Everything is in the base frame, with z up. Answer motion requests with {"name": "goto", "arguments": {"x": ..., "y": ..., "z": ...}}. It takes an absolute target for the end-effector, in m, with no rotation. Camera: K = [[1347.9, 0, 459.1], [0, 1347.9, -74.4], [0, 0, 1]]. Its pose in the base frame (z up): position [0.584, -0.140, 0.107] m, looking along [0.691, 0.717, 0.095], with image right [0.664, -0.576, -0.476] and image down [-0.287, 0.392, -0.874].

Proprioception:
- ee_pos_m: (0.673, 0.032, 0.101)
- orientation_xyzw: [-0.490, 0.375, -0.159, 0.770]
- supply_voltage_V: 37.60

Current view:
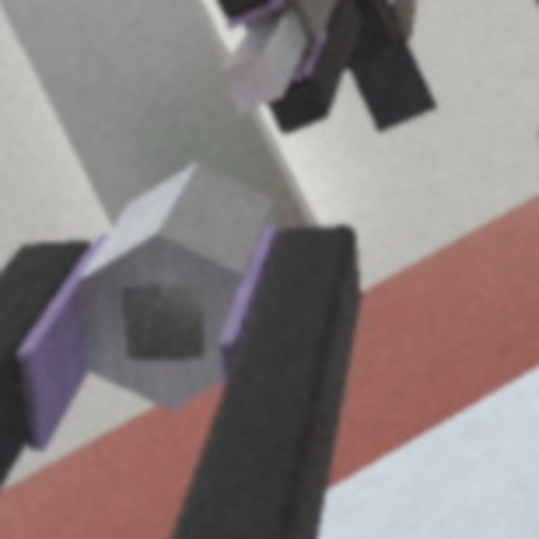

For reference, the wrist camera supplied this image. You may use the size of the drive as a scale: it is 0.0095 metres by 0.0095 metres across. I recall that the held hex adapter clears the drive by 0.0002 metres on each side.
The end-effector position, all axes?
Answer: (0.673, 0.032, 0.101)
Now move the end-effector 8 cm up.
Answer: {"name": "goto", "arguments": {"x": 0.673, "y": 0.032, "z": 0.181}}
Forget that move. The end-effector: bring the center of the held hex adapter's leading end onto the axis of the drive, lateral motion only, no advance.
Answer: {"name": "goto", "arguments": {"x": 0.671, "y": 0.033, "z": 0.105}}
